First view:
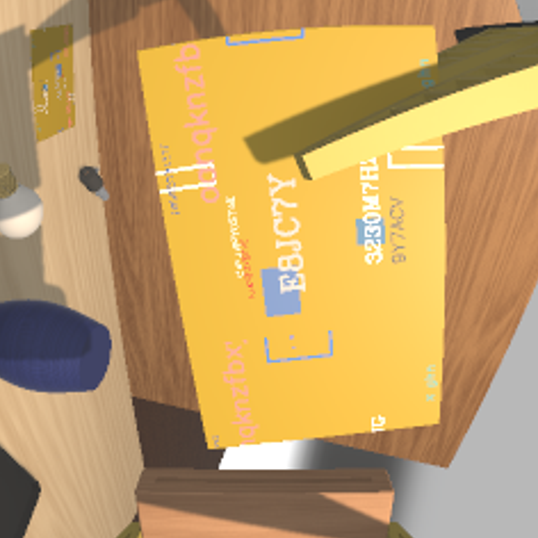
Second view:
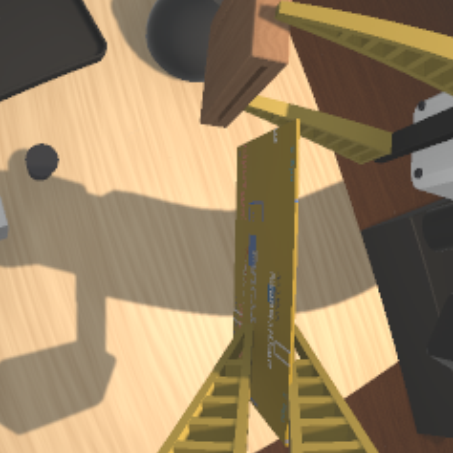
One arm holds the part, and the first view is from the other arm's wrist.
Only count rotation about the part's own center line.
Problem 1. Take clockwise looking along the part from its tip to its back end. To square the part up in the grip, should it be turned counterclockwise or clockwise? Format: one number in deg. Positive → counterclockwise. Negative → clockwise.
-20

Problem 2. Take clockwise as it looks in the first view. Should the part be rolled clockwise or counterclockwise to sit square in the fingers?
Counterclockwise

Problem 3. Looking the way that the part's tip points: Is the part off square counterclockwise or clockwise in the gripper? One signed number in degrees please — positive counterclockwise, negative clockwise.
-20

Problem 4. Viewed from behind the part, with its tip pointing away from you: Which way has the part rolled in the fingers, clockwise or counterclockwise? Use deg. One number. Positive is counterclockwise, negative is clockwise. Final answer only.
-20
